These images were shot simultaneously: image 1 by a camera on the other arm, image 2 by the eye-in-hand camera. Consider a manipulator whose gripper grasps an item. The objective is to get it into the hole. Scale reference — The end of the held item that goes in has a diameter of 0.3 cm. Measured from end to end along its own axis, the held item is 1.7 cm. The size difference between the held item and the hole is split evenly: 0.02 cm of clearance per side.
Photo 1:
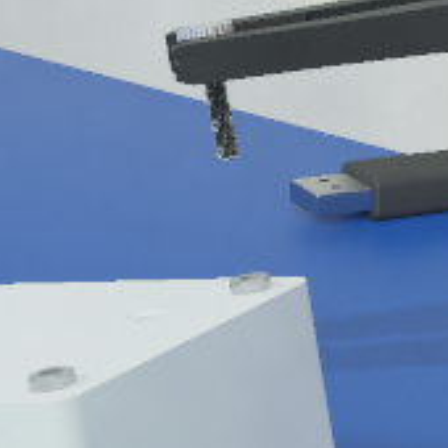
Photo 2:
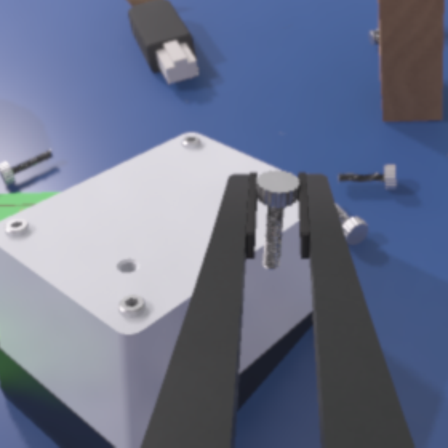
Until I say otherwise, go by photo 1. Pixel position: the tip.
[228, 158]
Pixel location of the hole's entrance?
[146, 314]
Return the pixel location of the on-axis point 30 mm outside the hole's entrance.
[98, 52]
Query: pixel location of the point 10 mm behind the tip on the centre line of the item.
[214, 79]
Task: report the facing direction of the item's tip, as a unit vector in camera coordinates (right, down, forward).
[0.16, 0.97, 0.18]
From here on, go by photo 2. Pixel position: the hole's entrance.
[128, 265]
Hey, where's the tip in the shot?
[271, 264]
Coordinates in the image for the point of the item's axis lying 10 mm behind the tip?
[275, 215]
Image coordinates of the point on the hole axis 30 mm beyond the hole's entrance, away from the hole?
[121, 129]
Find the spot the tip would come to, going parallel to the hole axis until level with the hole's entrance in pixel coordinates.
[269, 318]
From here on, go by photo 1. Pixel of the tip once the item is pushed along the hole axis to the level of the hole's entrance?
[244, 248]
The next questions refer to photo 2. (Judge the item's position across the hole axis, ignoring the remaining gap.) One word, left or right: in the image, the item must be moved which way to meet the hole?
left
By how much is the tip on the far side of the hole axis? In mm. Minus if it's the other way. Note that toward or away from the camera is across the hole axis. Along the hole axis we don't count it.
-17
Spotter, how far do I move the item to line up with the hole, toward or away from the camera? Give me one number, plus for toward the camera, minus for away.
-17 mm
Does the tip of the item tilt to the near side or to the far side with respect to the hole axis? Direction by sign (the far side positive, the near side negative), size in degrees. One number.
0
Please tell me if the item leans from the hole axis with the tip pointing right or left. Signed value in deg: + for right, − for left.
-2
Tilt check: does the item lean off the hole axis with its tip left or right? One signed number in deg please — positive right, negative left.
-2
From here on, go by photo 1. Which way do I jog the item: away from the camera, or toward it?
toward
